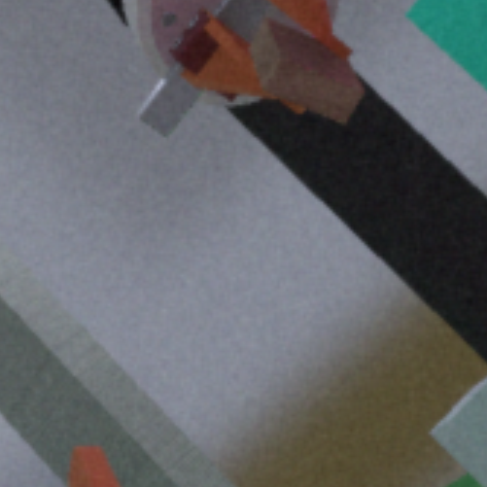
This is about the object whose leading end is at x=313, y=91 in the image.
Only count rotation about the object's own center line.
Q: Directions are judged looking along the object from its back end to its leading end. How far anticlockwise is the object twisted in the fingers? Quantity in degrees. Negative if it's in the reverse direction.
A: -13
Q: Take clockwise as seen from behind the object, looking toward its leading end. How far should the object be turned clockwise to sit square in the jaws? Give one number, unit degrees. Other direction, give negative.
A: -13
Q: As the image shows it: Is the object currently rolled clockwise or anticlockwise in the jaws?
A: Anticlockwise
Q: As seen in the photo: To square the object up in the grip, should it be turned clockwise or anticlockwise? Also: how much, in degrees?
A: Clockwise, 13 deg
